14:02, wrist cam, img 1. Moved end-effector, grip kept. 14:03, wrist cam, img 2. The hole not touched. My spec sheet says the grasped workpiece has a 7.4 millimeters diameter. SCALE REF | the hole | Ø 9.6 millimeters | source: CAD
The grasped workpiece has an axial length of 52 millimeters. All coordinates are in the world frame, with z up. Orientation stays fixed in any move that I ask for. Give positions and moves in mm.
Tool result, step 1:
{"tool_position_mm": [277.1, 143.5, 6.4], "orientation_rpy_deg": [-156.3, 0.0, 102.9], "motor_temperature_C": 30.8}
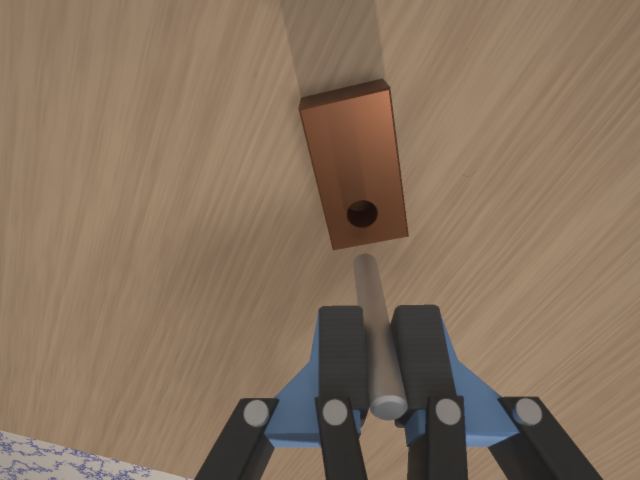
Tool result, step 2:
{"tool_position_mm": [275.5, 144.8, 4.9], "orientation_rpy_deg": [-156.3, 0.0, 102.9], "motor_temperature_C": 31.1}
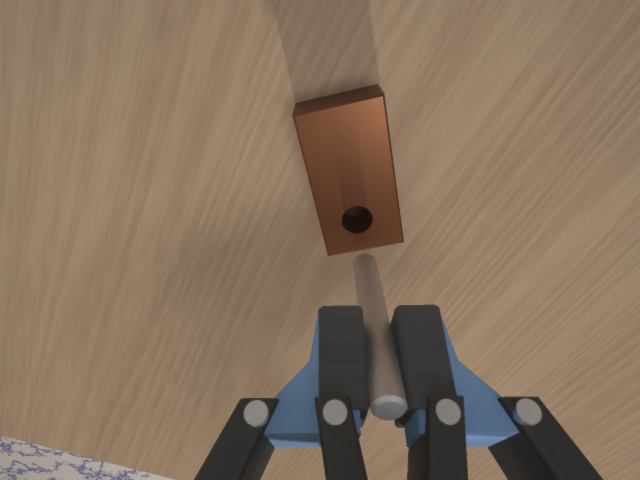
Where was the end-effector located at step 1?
[277.1, 143.5, 6.4]
